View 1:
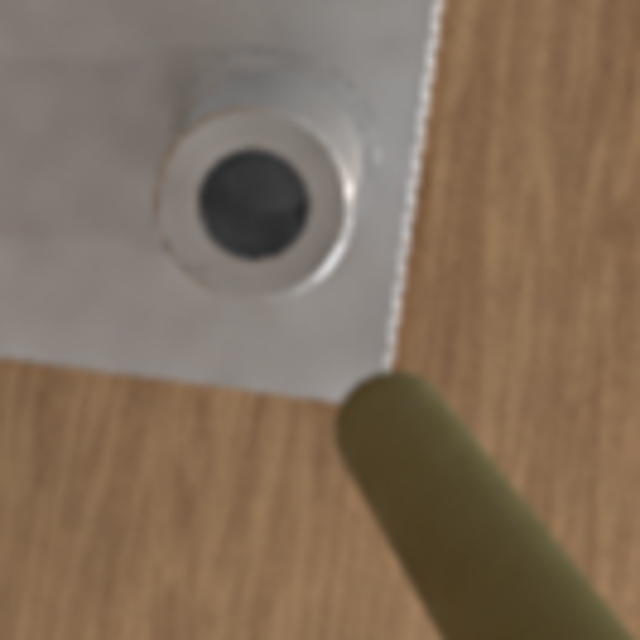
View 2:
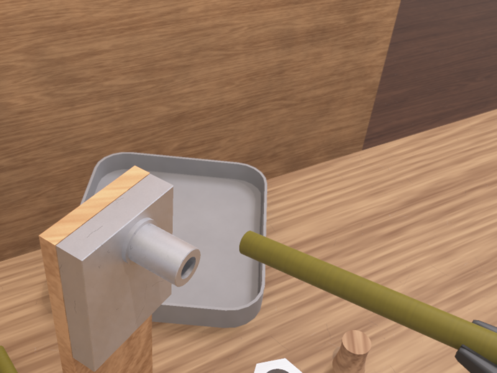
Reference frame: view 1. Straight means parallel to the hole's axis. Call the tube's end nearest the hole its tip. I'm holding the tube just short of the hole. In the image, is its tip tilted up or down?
Down

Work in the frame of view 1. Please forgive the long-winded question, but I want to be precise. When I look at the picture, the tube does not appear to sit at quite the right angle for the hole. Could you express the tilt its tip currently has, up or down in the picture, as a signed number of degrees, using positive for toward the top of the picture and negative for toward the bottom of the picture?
-2°

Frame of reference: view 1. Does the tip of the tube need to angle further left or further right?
Further right

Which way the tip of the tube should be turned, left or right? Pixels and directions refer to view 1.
It should be turned to the right.

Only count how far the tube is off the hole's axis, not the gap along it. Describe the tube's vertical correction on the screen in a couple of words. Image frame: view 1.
Move it up

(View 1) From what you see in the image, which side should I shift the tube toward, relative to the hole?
The left

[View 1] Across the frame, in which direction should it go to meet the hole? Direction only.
left
